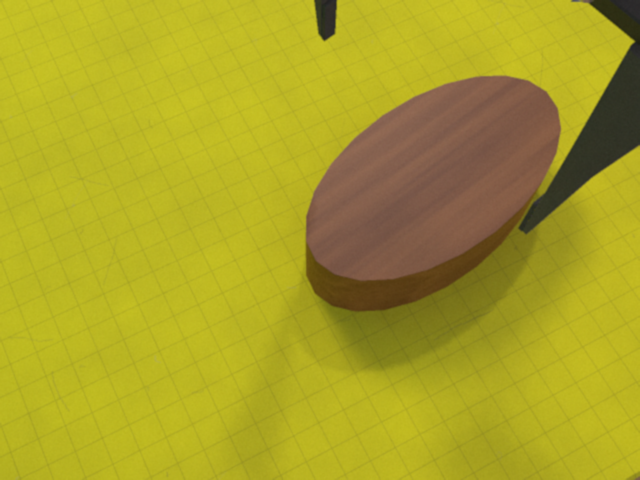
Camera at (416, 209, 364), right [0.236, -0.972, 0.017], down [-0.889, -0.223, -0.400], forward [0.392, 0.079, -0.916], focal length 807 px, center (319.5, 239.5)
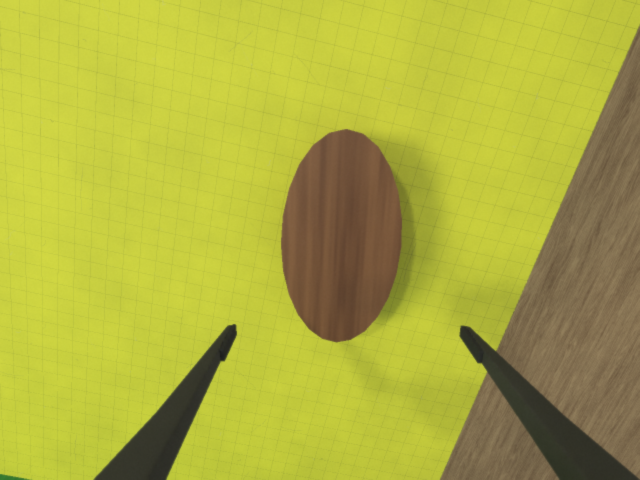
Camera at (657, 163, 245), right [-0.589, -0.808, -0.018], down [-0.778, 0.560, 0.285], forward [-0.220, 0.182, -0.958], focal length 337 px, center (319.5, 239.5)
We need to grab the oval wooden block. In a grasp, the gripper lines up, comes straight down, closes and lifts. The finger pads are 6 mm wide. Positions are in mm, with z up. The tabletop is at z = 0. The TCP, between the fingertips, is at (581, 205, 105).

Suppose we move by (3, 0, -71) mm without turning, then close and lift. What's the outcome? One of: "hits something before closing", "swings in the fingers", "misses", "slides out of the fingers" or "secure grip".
secure grip
